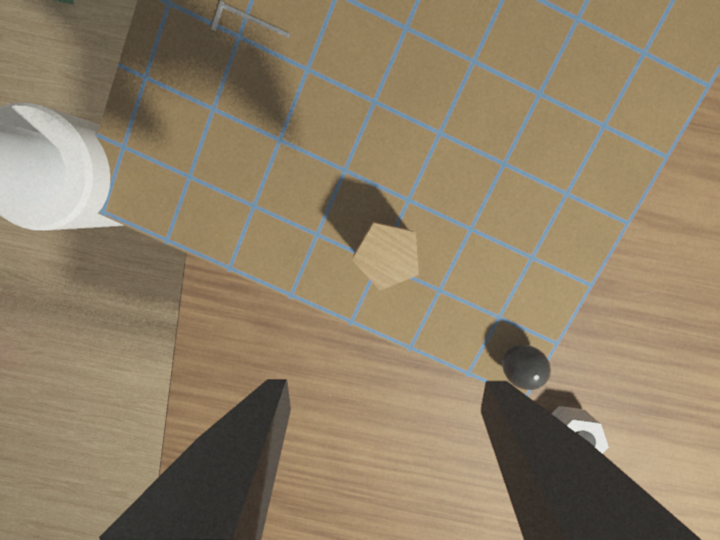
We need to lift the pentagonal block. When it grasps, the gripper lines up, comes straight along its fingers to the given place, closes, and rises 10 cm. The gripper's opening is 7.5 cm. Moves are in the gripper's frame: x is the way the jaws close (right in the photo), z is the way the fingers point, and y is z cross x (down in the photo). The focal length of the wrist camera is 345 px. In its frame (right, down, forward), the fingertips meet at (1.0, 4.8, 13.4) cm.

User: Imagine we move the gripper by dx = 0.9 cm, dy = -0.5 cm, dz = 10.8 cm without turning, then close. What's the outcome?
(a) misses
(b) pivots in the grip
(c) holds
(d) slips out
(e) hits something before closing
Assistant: a
